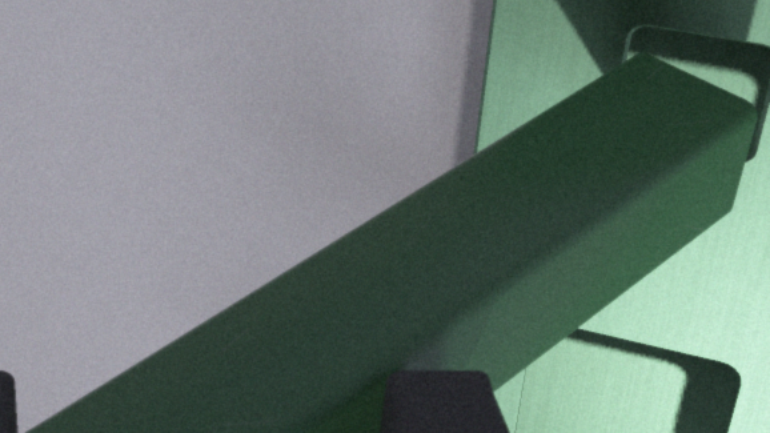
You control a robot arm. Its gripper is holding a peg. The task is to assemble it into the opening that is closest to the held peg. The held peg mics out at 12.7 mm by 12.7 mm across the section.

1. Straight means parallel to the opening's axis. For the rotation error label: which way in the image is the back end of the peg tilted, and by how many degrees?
Left, 27.7°
